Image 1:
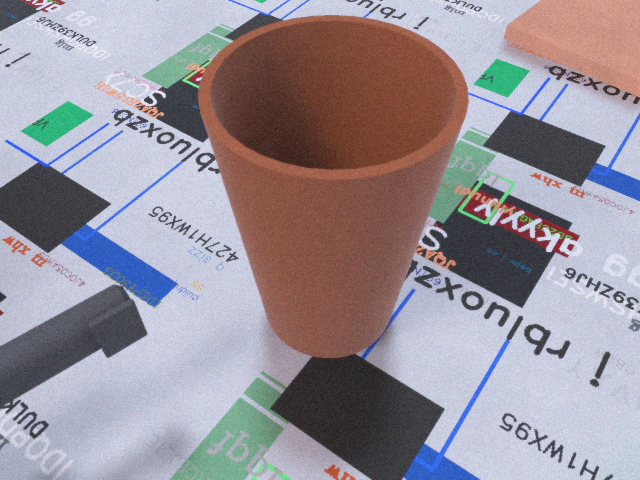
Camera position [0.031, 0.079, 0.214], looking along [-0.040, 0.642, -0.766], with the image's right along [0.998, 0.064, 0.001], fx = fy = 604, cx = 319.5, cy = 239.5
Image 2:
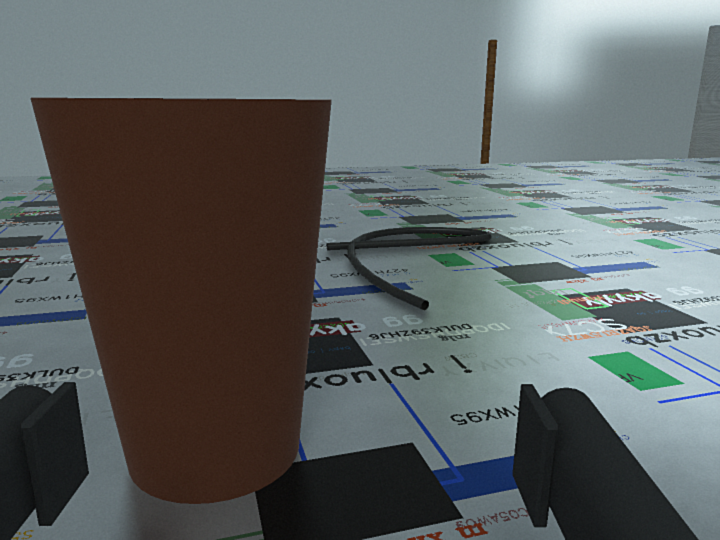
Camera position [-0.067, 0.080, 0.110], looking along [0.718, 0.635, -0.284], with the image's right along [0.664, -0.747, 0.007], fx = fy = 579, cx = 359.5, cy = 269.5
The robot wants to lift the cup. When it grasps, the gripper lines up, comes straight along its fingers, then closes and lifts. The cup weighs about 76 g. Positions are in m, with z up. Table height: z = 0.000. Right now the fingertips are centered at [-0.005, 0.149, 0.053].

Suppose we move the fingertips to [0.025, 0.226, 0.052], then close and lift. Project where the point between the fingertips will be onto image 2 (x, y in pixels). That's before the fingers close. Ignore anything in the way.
[199, 297]

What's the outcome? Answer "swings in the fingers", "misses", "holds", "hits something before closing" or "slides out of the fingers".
holds

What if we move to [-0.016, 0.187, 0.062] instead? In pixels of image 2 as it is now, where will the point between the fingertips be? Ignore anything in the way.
[129, 343]

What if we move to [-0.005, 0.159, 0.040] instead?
[265, 468]

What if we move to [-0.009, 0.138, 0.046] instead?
[329, 499]
